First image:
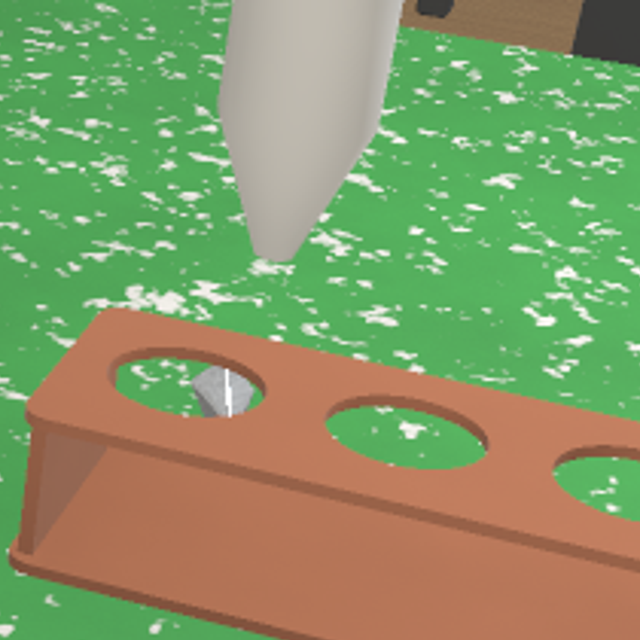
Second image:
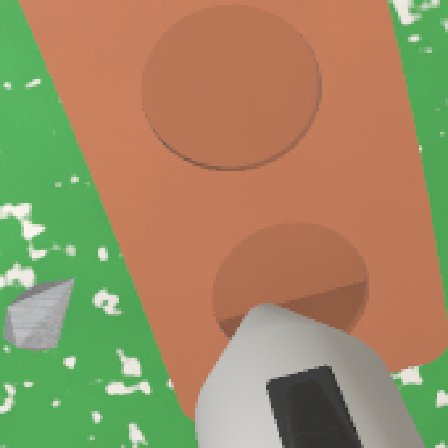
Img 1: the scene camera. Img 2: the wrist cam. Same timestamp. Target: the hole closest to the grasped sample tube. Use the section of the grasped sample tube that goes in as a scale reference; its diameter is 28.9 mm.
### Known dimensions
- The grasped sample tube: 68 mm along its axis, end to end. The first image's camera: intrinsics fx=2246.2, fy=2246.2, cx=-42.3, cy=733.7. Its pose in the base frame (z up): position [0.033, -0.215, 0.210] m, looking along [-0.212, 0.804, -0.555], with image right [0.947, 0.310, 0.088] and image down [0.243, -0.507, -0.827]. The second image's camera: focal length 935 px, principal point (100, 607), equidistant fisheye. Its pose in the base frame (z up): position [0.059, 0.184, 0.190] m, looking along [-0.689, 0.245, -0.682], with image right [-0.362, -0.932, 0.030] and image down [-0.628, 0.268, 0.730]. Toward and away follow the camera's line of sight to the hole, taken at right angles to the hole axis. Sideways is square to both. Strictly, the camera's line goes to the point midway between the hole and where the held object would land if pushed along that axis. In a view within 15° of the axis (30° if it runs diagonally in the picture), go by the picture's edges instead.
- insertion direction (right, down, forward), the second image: [-0.03, -0.73, 0.68]
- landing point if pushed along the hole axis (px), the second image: (241, 255)
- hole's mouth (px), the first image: (186, 380)
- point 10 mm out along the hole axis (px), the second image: (302, 320)
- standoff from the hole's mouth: 25.4 mm
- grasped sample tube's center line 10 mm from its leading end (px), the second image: (276, 354)
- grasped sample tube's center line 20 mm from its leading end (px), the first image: (291, 148)
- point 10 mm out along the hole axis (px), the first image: (194, 332)
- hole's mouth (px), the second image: (291, 294)

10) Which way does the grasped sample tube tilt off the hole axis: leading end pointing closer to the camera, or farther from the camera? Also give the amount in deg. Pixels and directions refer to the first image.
0.0°
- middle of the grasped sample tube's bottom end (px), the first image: (273, 254)
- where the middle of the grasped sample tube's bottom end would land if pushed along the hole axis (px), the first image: (251, 379)

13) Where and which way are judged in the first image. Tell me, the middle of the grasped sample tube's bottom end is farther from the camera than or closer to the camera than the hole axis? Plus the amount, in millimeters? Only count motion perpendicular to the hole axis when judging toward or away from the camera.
5.0 mm farther
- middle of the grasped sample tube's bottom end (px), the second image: (265, 322)
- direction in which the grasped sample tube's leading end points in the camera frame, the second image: [-0.03, -0.73, 0.68]

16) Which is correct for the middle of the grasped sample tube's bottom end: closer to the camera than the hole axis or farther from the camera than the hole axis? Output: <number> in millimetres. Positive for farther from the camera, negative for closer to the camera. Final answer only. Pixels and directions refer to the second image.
-11.5

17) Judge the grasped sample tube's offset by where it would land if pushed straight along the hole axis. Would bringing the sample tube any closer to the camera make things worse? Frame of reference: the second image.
Yes
